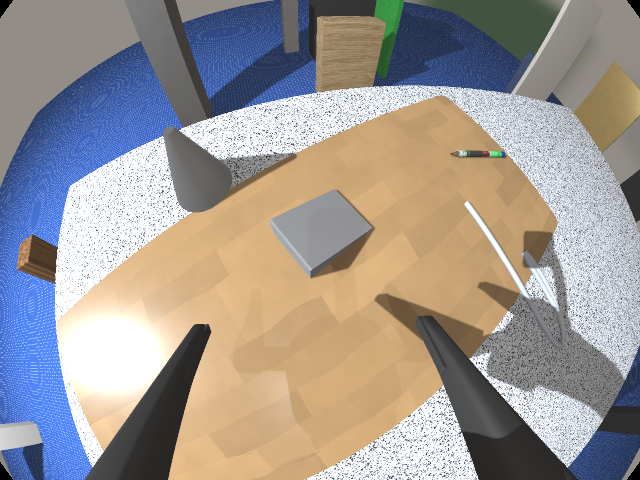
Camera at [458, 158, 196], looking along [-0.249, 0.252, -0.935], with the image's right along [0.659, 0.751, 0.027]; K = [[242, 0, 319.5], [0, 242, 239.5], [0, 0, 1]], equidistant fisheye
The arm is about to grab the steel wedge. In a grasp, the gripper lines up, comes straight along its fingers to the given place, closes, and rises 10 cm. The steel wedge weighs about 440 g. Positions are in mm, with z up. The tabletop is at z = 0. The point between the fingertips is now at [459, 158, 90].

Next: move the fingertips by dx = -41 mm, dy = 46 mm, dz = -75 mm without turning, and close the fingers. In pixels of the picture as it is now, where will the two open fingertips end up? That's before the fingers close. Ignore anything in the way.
[264, 251] and [380, 247]

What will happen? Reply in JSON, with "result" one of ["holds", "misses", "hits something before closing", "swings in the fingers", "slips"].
{"result": "slips"}

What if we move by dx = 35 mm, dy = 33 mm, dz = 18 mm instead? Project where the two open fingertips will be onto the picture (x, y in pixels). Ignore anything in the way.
[316, 347] and [515, 314]

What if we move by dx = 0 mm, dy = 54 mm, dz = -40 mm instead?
[303, 273] and [441, 265]

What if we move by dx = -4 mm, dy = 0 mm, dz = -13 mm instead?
[215, 321] and [400, 315]

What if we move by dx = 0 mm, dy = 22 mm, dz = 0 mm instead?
[245, 298] and [443, 287]
